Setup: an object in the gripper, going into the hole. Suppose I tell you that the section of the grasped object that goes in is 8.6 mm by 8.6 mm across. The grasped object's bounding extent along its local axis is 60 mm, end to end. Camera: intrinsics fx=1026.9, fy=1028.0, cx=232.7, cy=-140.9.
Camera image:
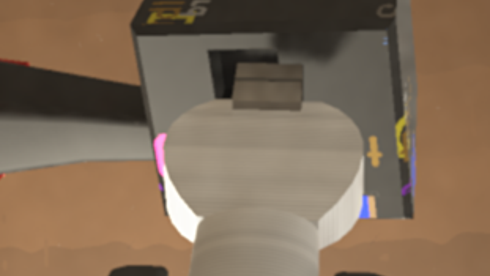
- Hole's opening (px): (246, 79)
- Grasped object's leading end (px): (271, 89)
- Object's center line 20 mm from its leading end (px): (261, 193)
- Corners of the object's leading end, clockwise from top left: (239, 62), (301, 64), (302, 114), (241, 113)
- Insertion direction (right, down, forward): [0.18, -0.35, 0.92]
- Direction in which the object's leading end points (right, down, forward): [0.09, -0.41, 0.91]
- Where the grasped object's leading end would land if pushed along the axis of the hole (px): (276, 69)
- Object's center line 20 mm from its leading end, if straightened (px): (246, 184)
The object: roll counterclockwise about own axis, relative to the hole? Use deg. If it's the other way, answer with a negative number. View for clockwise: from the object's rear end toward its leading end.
-6
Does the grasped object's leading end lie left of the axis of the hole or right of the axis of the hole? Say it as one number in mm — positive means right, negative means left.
+3.6
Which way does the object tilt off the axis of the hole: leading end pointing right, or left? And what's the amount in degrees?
6° left
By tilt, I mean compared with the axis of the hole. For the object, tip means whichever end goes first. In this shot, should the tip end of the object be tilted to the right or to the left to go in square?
It should be tilted to the right.
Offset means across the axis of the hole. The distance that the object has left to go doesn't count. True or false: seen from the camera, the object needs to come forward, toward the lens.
False
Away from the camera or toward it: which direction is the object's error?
Toward the camera.
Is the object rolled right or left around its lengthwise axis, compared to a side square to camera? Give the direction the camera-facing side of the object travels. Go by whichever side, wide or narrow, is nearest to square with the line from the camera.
Left
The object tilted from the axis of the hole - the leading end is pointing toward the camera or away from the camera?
Toward
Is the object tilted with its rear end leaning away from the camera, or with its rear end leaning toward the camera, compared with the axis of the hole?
Away
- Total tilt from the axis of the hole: 6°
